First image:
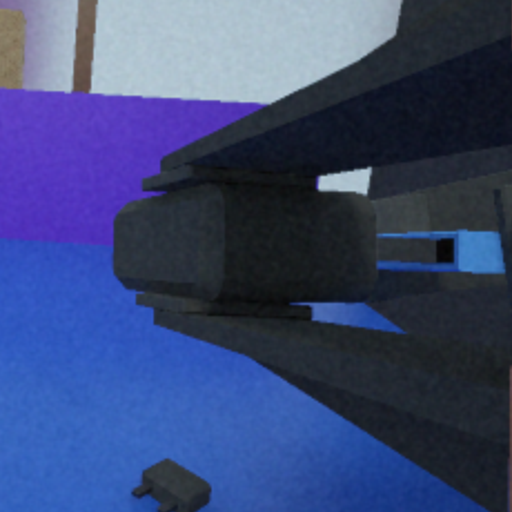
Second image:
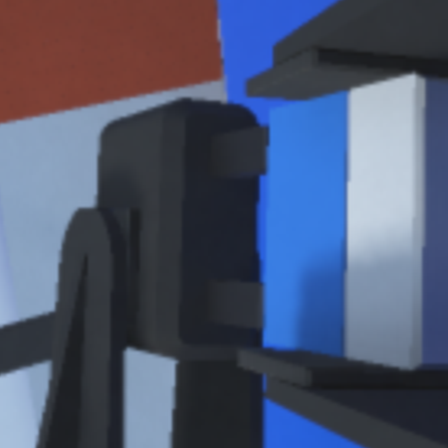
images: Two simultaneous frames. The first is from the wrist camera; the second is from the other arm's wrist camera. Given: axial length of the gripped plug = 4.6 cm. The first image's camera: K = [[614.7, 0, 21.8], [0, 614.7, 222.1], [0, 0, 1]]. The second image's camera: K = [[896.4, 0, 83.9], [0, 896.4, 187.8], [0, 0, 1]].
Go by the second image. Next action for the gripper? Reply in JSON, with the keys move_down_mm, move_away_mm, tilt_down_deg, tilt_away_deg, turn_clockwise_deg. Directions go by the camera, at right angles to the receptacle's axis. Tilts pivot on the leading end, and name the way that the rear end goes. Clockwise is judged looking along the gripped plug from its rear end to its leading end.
{"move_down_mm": 0.0, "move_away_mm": 0.0, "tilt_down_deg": 0, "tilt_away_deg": 0, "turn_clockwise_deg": 0}
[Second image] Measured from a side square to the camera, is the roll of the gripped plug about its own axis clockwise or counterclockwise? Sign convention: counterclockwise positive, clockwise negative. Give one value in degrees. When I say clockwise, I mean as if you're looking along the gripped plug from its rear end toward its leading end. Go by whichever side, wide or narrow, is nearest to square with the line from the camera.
5
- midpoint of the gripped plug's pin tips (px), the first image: [374, 251]
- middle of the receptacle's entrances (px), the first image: [387, 251]
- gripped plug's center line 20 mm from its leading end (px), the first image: [282, 248]
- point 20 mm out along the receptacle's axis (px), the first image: [295, 248]
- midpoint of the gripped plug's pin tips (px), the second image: [275, 226]
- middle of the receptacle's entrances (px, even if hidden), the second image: [286, 226]
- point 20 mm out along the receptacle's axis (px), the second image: [213, 228]
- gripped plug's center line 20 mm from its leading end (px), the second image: [204, 229]
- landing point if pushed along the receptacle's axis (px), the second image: [286, 226]
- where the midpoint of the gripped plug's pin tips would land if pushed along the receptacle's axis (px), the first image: [387, 251]
